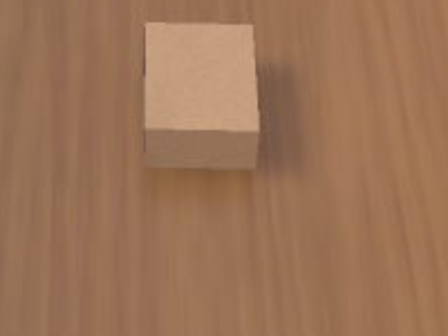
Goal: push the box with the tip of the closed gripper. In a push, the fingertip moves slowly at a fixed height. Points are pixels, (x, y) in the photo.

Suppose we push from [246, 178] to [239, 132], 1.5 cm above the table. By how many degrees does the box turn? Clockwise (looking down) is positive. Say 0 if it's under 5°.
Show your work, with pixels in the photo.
In the photo, it goes mostly up.
The center of mass is at [199, 94].
The push's line passes right of the center of mass.
Pushing up, right of the center of mass, turns it counterclockwise.
Answer: -14
